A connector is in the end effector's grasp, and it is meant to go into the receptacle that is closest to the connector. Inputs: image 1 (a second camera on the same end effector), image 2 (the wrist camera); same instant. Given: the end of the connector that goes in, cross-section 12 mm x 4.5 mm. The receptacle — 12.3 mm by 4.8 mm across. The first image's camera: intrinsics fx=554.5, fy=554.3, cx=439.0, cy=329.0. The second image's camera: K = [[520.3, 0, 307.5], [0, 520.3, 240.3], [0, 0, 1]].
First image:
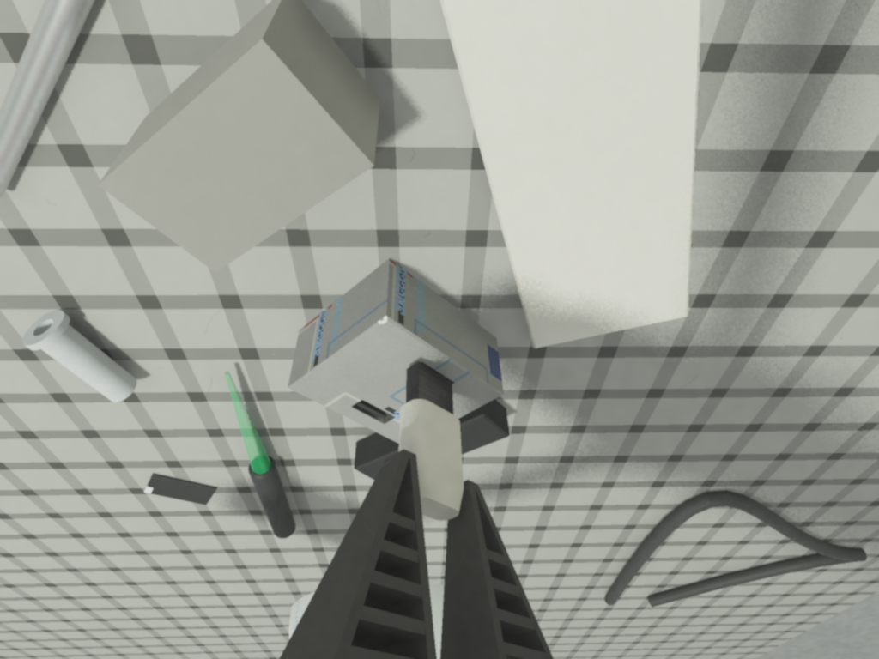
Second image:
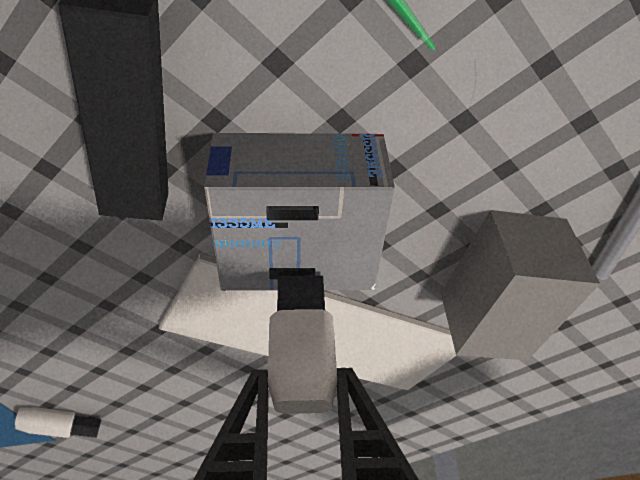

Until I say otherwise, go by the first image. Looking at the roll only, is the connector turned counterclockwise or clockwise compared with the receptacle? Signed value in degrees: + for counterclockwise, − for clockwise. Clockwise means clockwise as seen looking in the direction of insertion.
1
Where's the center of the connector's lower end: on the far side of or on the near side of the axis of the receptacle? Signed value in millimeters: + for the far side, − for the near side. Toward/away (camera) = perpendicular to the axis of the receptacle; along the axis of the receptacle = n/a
-2.4
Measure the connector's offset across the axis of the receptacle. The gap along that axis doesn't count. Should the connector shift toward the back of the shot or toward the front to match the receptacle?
Toward the back
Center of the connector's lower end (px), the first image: (429, 374)
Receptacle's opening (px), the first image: (432, 376)
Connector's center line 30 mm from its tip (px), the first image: (431, 485)
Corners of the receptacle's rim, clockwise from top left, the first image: (408, 370), (421, 361), (455, 382), (441, 390)
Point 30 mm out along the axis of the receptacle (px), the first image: (434, 484)
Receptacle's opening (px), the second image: (292, 273)
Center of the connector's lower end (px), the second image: (300, 280)
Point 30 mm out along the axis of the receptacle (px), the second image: (292, 376)
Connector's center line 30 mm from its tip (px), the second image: (302, 384)
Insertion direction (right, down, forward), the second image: [-0.03, -0.73, 0.68]
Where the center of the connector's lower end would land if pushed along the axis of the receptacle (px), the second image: (300, 276)
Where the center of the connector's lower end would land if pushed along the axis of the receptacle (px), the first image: (429, 370)
